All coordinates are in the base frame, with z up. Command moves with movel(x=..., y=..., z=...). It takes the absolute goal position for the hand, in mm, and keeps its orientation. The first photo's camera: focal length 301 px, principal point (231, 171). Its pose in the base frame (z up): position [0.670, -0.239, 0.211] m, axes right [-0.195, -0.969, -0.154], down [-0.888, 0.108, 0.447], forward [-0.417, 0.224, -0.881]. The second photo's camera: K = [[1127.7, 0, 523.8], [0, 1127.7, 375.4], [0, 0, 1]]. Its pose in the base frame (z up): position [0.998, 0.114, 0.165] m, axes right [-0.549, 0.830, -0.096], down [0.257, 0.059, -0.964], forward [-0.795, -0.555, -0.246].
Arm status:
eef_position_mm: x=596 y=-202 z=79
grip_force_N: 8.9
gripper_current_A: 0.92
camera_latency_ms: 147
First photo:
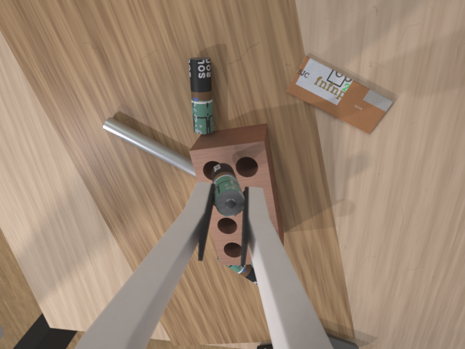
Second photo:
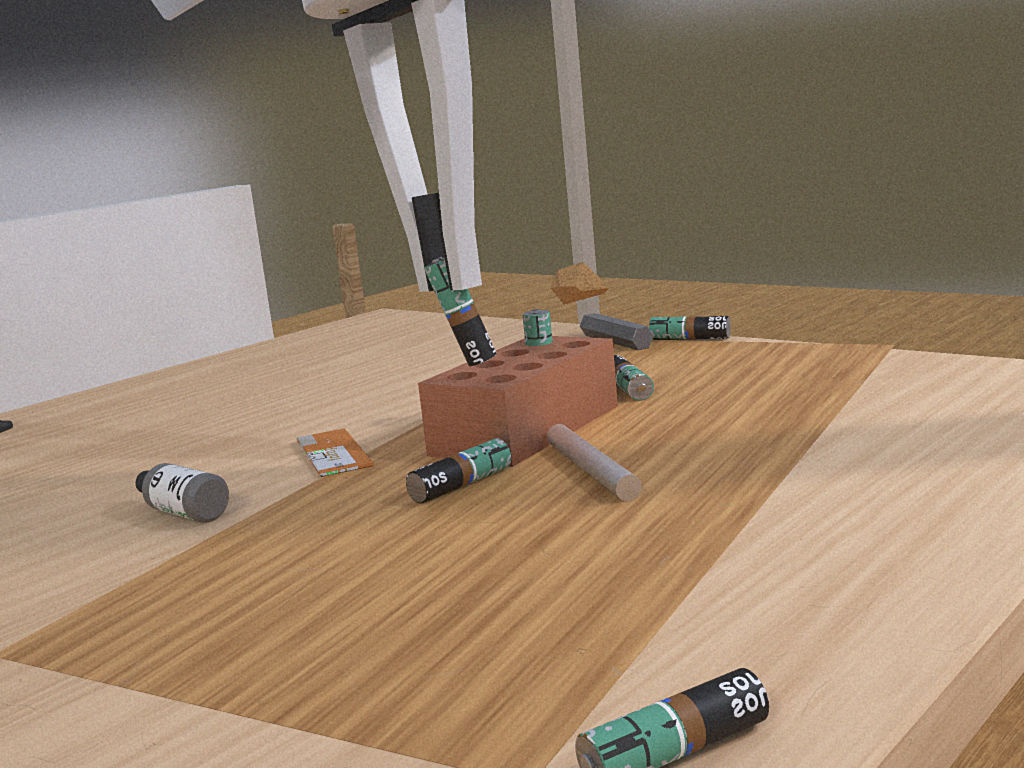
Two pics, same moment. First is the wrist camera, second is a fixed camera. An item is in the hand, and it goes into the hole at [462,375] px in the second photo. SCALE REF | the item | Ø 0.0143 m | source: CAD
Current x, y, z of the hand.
x=596 y=-202 z=79
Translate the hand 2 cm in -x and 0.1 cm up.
movel(x=576, y=-202, z=80)
